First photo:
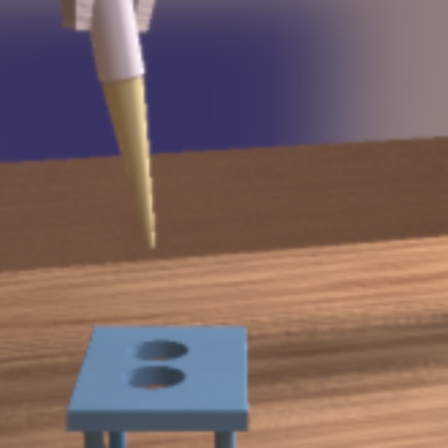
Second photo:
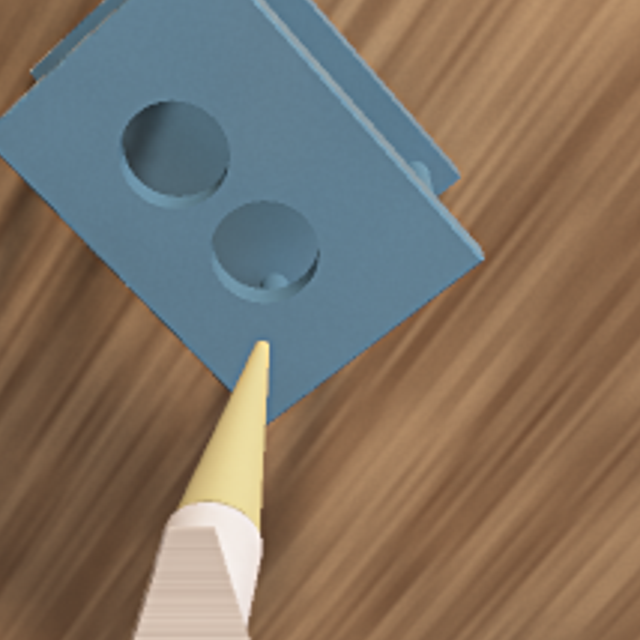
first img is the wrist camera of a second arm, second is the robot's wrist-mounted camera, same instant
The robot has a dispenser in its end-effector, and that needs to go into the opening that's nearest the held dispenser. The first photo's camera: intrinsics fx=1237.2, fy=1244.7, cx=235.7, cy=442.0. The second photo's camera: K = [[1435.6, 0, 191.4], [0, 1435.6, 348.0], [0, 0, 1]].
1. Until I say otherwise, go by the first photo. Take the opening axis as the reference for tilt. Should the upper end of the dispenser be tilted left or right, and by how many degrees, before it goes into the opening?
Right, 8 degrees
